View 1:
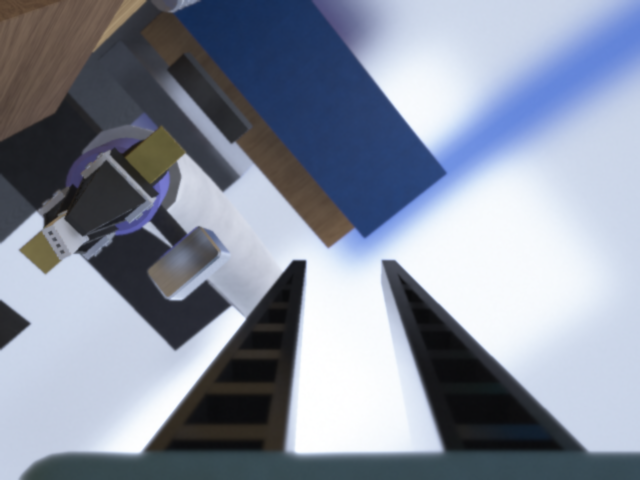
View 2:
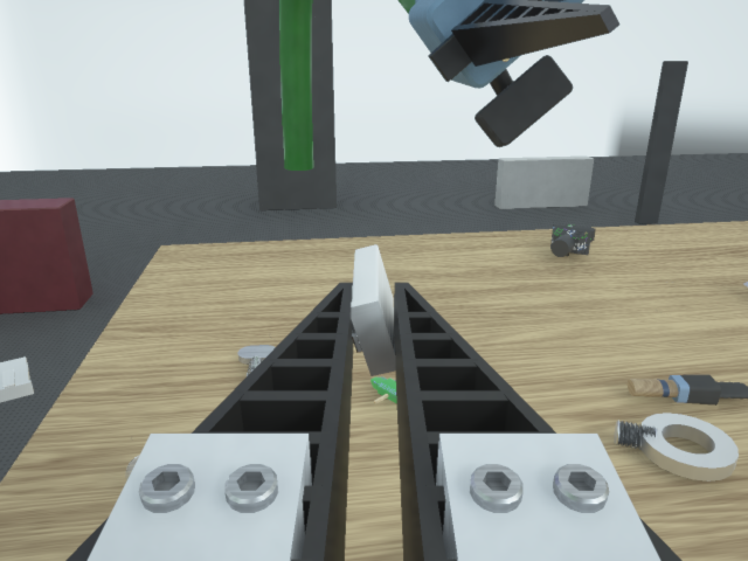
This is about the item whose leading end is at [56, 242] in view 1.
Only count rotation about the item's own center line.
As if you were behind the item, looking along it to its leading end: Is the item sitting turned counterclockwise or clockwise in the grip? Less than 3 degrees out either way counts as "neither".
Counterclockwise

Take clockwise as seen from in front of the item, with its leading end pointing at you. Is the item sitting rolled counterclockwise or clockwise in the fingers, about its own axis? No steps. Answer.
Clockwise

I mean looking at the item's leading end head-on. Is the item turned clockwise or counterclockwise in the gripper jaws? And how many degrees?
Clockwise, 15 degrees
